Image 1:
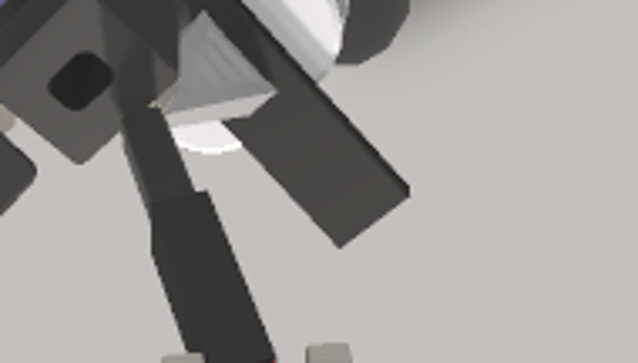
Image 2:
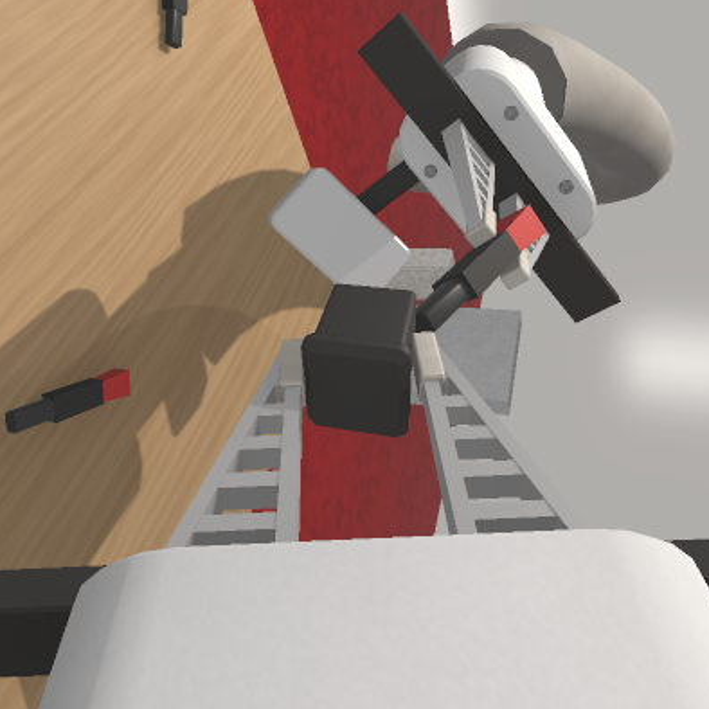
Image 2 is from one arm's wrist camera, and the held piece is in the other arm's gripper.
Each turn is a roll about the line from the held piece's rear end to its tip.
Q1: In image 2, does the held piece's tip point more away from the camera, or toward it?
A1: Toward
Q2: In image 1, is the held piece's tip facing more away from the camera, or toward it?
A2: Away
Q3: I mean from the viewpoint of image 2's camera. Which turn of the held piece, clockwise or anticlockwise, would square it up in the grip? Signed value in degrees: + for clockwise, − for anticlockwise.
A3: 4.2
